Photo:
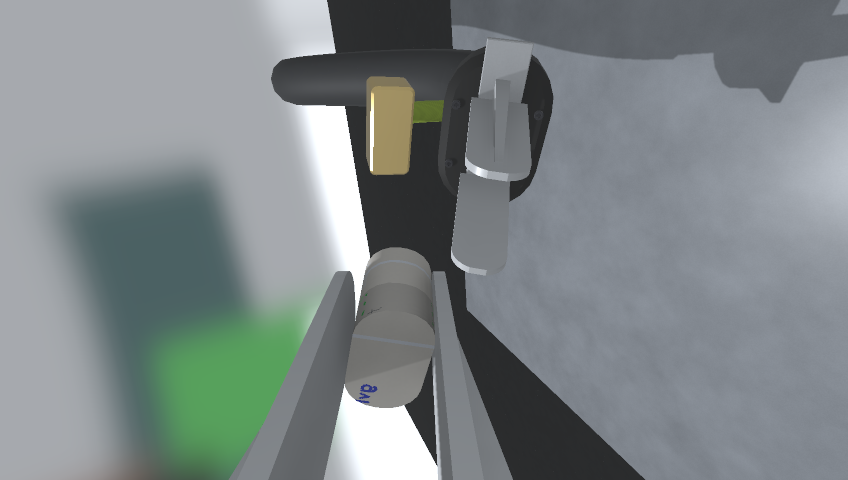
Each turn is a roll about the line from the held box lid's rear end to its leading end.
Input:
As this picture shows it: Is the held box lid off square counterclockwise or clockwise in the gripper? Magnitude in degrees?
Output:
Clockwise, 11°
